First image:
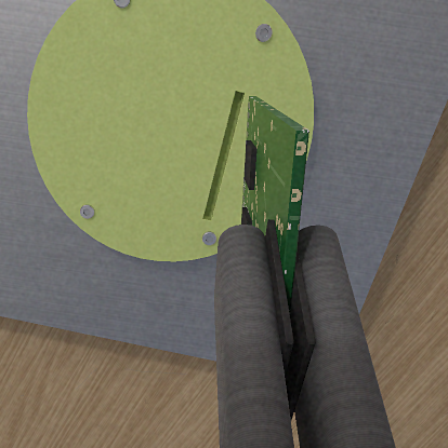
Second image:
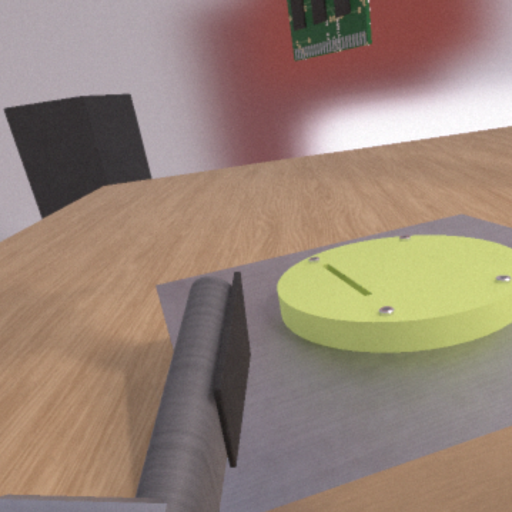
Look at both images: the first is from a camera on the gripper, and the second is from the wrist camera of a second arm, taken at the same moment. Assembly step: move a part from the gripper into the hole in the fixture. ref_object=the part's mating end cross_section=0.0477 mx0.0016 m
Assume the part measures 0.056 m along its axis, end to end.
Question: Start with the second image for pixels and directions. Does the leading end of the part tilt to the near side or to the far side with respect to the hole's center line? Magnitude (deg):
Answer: 0°
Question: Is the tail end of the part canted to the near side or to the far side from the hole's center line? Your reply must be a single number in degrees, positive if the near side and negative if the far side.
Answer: 0
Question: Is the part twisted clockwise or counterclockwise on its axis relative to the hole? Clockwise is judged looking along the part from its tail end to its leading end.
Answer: counterclockwise
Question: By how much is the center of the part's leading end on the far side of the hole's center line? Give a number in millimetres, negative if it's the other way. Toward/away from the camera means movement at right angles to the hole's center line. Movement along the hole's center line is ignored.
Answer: -4.2
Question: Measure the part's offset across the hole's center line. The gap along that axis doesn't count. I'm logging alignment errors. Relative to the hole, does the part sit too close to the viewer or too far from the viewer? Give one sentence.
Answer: It sits too close to the viewer.
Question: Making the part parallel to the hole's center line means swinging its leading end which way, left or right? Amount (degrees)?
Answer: 0°
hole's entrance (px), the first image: [222, 159]
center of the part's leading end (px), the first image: [245, 204]
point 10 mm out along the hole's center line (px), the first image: [224, 164]
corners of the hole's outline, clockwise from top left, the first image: [235, 91], [244, 93], [211, 220], [203, 219]
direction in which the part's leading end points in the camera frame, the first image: [0.04, -0.41, 0.91]
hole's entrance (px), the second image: [344, 278]
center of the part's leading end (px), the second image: [329, 53]
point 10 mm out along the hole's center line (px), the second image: [342, 256]
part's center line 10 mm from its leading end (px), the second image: [326, 21]
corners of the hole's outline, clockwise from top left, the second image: [321, 265], [327, 263], [372, 293], [364, 295]
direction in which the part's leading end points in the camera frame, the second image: [0.14, 0.89, 0.44]
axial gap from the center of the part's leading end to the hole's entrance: 87.2 mm
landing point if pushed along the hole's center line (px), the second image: [351, 280]
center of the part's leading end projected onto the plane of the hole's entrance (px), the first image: [223, 145]
